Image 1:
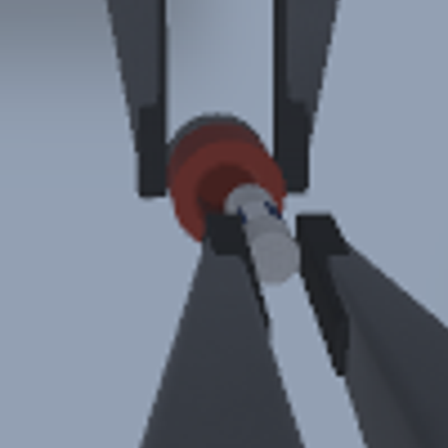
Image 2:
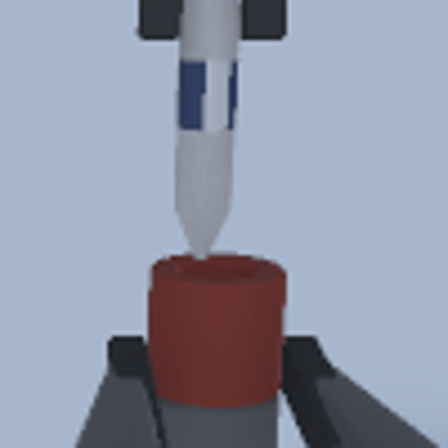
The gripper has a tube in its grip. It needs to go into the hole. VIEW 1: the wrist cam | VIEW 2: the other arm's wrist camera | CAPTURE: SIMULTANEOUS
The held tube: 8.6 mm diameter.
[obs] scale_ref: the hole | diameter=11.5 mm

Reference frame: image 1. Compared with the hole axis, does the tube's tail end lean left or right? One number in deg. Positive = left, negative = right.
0

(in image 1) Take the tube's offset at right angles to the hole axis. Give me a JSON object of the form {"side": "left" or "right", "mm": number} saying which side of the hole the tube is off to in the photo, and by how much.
{"side": "right", "mm": 2.7}

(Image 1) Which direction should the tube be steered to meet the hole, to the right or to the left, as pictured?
It should be steered to the left.
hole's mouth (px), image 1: (229, 196)
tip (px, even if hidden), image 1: (245, 198)
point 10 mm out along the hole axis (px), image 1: (234, 210)
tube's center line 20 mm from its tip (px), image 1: (257, 226)
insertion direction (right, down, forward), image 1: [0.01, -0.29, 0.96]
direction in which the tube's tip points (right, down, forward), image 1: [0.01, -0.29, 0.96]
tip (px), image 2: (200, 257)
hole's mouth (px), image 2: (218, 268)
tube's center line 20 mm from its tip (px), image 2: (205, 124)
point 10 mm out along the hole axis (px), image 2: (220, 203)
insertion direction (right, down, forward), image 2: [0.00, 0.95, 0.32]
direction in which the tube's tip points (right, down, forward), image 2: [0.00, 0.95, 0.32]
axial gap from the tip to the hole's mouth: 1.8 mm
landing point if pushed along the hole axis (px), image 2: (200, 268)
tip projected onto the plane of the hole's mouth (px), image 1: (244, 195)
